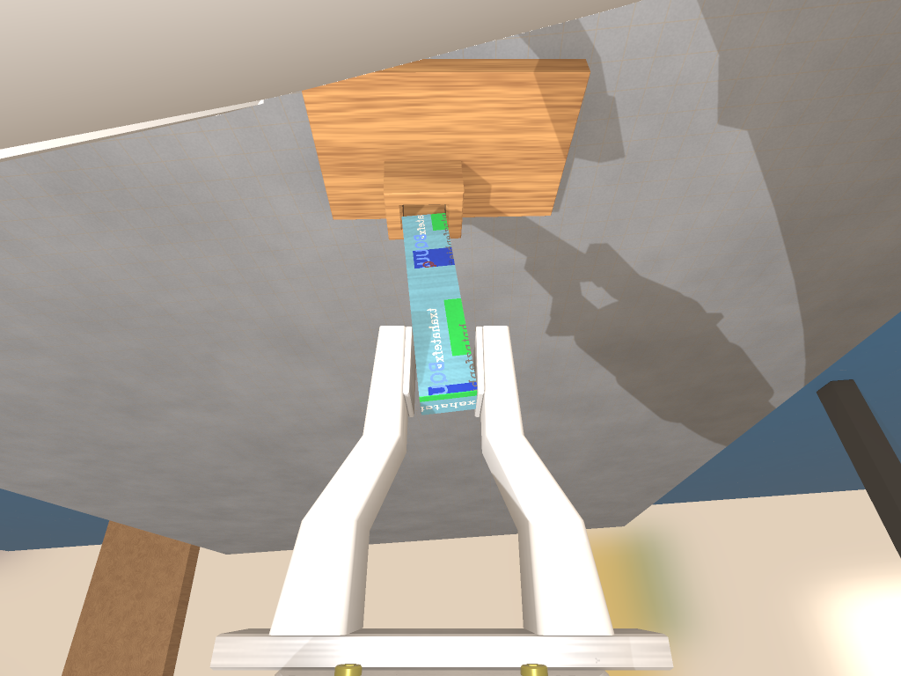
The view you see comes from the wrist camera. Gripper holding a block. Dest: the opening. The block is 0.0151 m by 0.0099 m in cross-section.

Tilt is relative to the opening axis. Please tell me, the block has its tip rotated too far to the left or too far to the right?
Too far to the left.
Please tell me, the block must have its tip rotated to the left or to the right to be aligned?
To the right.
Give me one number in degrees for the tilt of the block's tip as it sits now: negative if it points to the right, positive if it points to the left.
+4°
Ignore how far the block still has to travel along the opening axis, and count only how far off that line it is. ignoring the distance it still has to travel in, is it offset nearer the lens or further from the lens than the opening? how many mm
nearer the lens, 3 mm
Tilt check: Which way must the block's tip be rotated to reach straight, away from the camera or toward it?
The tip must be rotated 5° toward the camera.
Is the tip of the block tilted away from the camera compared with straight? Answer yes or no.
yes
